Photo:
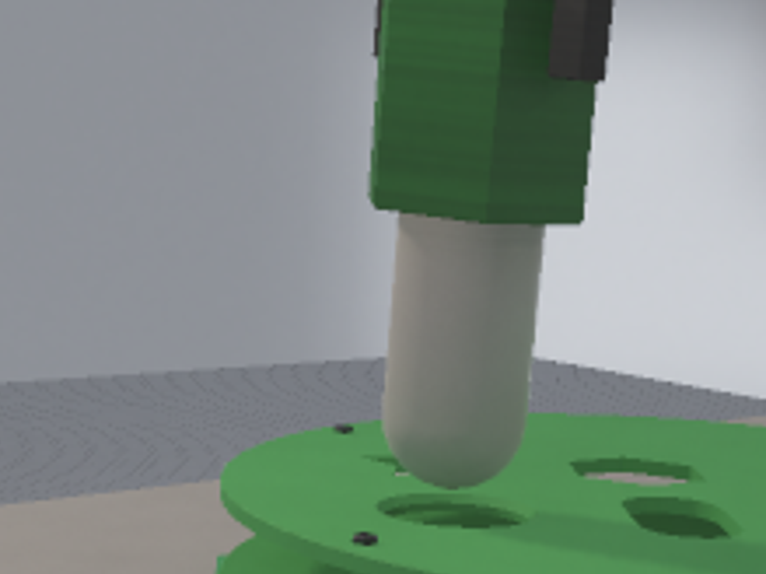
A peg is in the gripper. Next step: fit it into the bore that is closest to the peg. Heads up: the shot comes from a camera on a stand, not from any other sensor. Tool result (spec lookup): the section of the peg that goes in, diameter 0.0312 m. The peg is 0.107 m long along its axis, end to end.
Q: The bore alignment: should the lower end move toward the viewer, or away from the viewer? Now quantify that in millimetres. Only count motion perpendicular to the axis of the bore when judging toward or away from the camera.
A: Can't tell exactly from this view: somewhere between 0.0 mm and 15.0 mm away. I'd look again from closer, or from another side.
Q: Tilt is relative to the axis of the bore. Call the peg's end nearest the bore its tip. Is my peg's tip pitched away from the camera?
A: Yes.
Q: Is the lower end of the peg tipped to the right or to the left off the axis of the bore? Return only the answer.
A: Left
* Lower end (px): (448, 485)
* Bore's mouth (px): (457, 509)
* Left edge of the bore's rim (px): (385, 505)
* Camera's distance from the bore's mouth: 40.7 cm
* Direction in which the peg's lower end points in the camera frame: [-0.09, 0.97, 0.23]
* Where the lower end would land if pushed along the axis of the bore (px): (447, 510)
